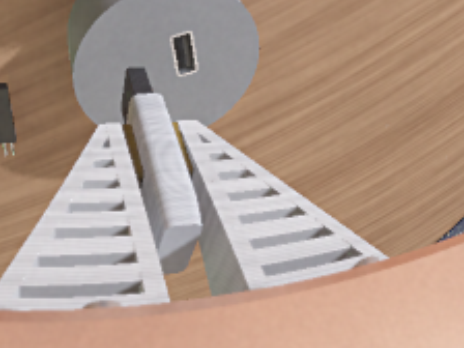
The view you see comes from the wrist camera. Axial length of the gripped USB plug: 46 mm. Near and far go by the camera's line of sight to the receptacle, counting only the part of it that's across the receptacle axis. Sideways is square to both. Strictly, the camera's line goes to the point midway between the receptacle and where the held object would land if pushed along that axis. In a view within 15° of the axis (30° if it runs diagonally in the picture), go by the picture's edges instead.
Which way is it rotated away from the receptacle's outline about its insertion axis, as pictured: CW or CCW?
CW

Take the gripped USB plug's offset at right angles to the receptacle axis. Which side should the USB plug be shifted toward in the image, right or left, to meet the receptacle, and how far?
Right, 14.9 mm

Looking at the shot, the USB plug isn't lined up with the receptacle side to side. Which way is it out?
Left
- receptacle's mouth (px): (184,54)
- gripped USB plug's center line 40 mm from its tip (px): (169,224)
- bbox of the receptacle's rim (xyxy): [172, 32, 196, 75]
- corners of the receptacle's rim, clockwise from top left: (172,37), (189,32), (196,70), (179,75)
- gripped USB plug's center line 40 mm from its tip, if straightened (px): (169,223)
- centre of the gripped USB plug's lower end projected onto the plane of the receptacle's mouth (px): (123,56)
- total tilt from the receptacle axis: 0°
